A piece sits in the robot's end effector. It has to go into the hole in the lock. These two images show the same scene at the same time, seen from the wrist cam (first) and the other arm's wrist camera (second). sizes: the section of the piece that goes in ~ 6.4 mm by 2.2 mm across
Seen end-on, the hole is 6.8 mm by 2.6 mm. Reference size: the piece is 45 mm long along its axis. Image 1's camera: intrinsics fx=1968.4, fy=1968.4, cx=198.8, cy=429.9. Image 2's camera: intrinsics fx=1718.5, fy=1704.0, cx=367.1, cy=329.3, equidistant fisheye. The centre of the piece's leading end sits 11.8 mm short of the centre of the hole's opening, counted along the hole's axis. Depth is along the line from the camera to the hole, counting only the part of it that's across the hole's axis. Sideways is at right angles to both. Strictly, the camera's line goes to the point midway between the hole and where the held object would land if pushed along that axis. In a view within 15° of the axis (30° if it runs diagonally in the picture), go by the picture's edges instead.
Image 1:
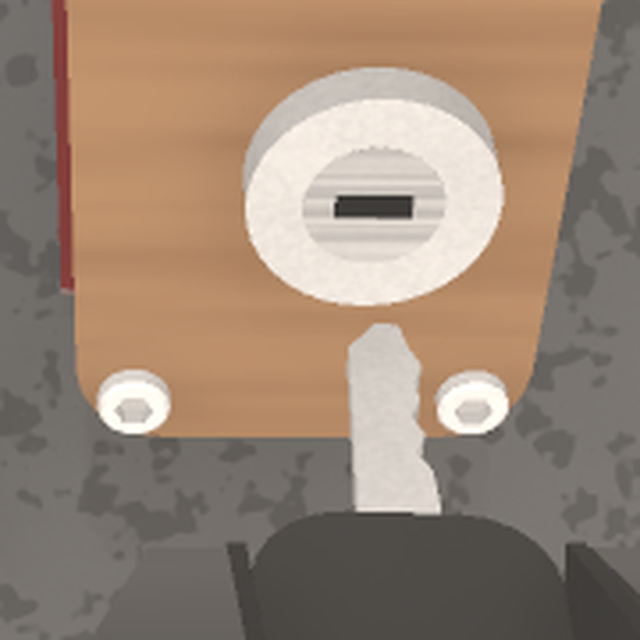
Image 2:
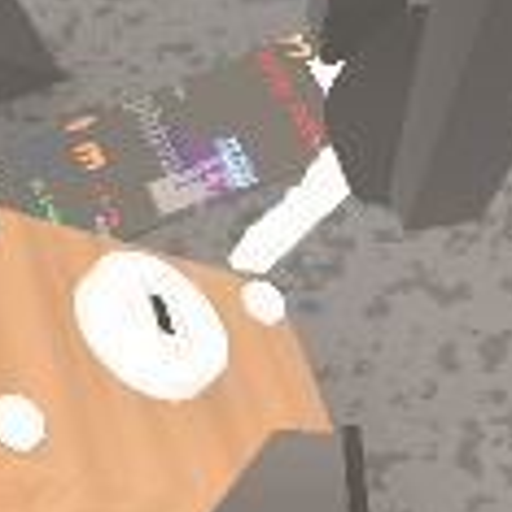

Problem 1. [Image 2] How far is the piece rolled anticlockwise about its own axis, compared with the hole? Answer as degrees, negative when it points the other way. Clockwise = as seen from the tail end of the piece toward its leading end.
0
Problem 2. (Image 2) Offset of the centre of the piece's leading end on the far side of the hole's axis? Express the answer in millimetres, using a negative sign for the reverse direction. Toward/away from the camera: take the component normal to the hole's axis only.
3.3
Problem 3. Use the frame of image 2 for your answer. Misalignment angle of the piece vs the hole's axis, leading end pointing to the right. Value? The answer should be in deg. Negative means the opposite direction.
-1
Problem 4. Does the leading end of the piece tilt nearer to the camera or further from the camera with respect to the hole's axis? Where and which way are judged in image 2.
further
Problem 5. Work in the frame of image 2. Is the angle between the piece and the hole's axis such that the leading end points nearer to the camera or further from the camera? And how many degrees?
further, 2°
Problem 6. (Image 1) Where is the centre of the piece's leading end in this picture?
(384, 334)
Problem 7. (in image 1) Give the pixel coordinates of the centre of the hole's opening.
(374, 206)
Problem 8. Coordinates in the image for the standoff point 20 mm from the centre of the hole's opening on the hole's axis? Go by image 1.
(395, 361)
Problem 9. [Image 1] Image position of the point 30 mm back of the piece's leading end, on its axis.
(406, 606)
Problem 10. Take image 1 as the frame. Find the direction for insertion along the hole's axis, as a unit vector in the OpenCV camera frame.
[-0.02, -0.69, 0.72]
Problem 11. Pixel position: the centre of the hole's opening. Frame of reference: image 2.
(161, 314)
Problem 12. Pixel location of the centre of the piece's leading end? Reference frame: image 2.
(237, 265)
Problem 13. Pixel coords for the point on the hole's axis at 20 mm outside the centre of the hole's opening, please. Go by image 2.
(252, 220)
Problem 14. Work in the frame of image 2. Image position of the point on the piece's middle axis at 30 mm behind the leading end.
(386, 123)
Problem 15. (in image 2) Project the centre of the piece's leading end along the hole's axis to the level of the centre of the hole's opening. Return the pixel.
(185, 318)
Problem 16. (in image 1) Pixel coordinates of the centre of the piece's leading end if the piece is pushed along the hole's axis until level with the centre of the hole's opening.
(372, 246)
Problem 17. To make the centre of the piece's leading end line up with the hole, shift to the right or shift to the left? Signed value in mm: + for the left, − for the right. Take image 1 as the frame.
-0.6
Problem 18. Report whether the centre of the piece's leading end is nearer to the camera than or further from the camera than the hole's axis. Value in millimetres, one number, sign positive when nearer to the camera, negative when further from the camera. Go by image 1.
-4.2
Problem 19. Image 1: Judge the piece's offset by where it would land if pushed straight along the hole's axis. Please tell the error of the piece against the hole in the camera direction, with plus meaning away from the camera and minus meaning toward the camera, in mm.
+4.2 mm
